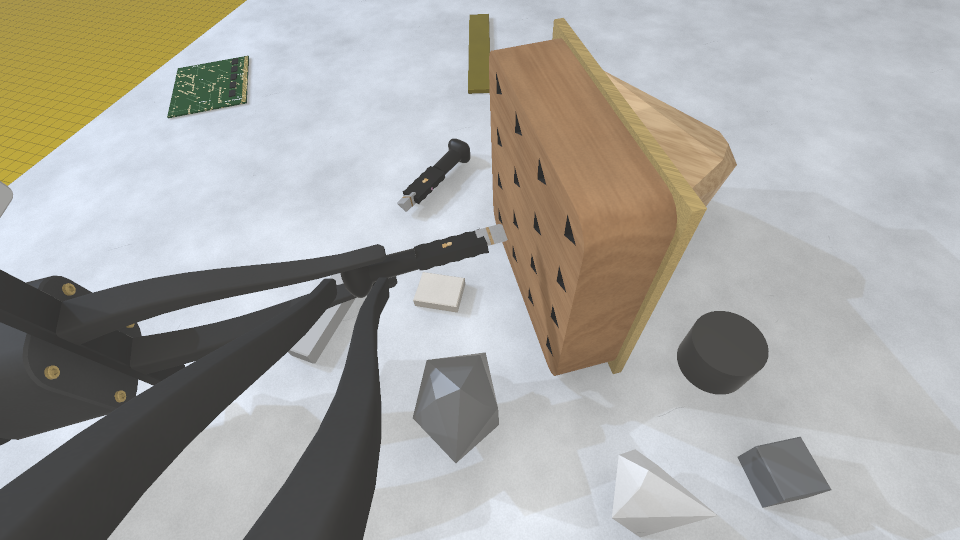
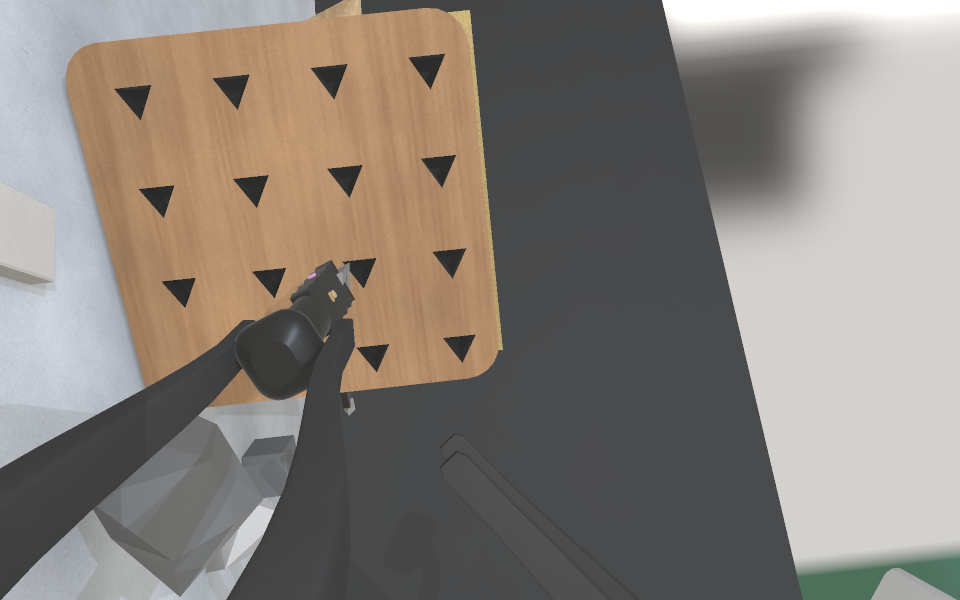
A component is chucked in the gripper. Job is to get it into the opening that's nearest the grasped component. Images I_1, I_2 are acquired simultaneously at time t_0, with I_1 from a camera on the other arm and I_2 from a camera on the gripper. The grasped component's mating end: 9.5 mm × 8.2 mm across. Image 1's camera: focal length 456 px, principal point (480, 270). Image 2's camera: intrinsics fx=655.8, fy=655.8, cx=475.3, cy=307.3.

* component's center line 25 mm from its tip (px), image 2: (325, 298)
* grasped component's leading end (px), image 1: (504, 234)
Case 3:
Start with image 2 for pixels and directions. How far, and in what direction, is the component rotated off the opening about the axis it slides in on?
21.6 degrees counterclockwise
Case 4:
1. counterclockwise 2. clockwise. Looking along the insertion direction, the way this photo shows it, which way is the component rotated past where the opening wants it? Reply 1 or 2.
1
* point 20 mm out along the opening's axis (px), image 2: (352, 283)
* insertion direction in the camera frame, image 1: [0.97, -0.23, 0.11]
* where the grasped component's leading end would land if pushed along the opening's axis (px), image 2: (348, 266)
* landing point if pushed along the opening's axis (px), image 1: (534, 228)
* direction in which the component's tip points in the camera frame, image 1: [0.96, -0.26, 0.09]
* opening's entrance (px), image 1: (536, 224)
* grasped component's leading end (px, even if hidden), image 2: (341, 275)
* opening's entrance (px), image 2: (360, 269)
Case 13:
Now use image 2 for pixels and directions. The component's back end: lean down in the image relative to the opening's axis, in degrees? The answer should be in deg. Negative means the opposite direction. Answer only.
+1.3
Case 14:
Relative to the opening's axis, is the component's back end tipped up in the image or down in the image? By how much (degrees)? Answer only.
down, 1.3°
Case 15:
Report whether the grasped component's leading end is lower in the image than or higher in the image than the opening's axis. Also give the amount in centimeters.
higher, 0.13 cm
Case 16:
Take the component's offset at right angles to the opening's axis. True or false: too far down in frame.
False
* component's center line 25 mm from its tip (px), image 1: (451, 249)
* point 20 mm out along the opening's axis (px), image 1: (493, 234)
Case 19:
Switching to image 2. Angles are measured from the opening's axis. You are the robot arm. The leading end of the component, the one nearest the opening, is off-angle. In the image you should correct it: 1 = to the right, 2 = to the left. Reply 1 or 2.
2
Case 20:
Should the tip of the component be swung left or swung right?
It should be swung left.
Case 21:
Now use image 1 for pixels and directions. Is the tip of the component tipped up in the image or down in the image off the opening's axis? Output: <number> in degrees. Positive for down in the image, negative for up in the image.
-2.1
